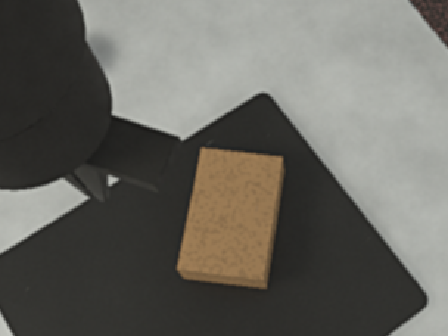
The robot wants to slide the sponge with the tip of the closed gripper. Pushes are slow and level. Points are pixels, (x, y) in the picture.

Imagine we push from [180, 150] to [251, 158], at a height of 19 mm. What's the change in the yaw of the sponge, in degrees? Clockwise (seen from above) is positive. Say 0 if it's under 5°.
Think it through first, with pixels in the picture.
In the picture, it goes mostly right.
The center of mass is at [233, 217].
The push's line passes above the center of mass.
Pushing right, above the center of mass, turns it clockwise.
Answer: 32
